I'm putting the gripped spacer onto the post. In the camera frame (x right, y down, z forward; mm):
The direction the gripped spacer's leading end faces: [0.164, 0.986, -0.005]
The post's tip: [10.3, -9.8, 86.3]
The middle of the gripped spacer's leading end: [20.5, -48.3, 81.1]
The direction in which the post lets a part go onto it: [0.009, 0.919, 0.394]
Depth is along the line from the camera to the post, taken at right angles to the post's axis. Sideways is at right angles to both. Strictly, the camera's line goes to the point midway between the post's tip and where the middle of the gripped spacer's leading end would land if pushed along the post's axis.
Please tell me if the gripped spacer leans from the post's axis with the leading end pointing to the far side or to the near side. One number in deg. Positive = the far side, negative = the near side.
-22
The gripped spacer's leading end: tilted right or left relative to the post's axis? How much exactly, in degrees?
right, 13 degrees
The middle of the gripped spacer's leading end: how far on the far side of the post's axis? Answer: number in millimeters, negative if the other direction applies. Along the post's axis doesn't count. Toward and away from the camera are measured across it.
12
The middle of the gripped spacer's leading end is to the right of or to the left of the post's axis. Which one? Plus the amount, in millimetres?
right, 9 mm
